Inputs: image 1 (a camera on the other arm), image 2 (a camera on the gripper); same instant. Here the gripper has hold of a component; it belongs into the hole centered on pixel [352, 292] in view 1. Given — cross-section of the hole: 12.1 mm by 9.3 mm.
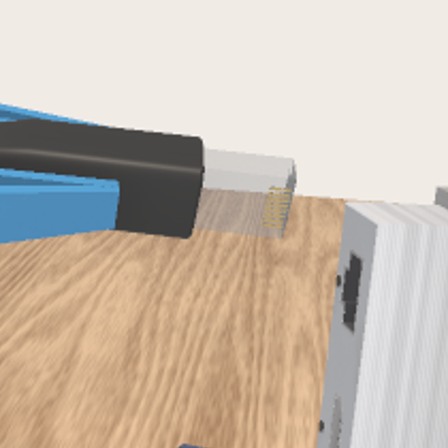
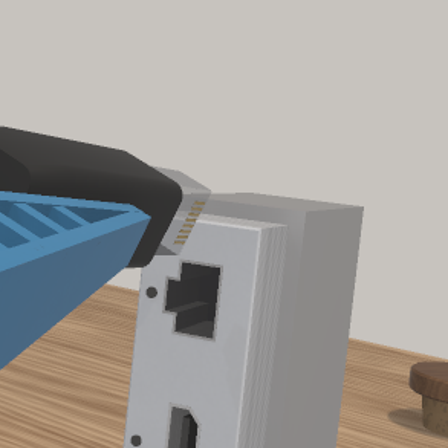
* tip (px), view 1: (288, 198)
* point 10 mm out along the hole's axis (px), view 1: (292, 289)
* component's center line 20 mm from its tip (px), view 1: (166, 184)
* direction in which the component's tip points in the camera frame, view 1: [0.99, 0.13, -0.10]
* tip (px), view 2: (179, 213)
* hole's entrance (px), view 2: (197, 300)
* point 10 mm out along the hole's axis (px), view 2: (173, 306)
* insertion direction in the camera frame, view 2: [0.38, -0.01, 0.93]
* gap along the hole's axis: 12.3 mm
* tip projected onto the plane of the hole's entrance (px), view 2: (208, 211)
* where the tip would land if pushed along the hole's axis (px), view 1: (363, 202)
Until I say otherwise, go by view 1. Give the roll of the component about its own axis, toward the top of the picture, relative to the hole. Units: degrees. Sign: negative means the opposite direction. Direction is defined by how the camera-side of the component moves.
-21.9
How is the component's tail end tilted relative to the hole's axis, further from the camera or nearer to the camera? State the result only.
further
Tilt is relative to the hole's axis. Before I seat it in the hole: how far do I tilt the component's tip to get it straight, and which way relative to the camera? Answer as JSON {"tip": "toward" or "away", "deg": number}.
{"tip": "away", "deg": 4.0}
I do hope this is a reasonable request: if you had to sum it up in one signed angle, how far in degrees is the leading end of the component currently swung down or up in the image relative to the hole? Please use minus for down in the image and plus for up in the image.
-4.2°
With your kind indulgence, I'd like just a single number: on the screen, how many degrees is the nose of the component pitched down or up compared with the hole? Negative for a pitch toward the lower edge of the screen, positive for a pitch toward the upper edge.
-4.2°
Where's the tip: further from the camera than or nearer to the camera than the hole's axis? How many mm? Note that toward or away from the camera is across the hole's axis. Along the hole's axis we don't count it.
nearer, 3.0 mm
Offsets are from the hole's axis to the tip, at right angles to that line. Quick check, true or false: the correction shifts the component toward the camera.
False
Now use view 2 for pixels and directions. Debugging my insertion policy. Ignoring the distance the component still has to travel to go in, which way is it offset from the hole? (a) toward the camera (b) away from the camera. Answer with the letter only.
a
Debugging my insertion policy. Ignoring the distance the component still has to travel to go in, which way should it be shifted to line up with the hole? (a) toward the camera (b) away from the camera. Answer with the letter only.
b
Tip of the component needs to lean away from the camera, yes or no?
Yes
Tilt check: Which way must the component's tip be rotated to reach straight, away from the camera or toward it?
The tip must be rotated 3.4° away from the camera.
